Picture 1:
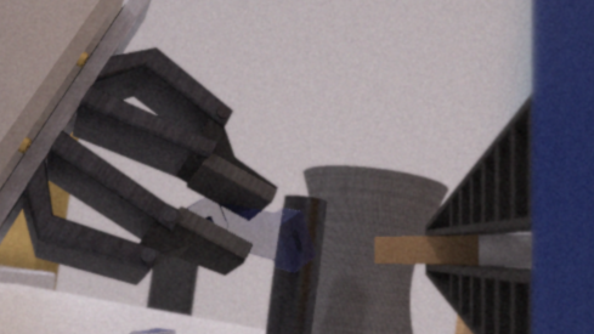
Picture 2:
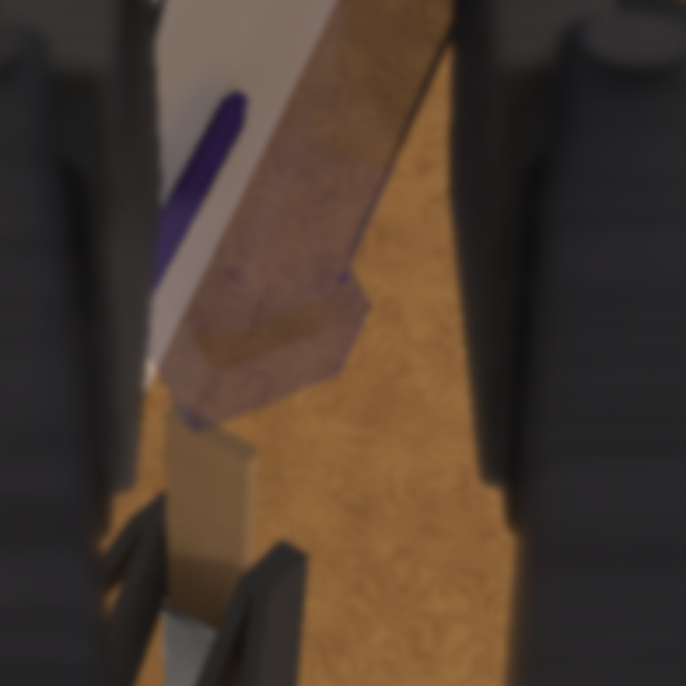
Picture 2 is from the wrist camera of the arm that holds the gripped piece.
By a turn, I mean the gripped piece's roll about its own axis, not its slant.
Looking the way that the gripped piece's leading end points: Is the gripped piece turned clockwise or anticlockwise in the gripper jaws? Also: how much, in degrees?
27.3° anticlockwise

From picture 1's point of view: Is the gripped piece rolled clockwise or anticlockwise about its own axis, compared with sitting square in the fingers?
Clockwise
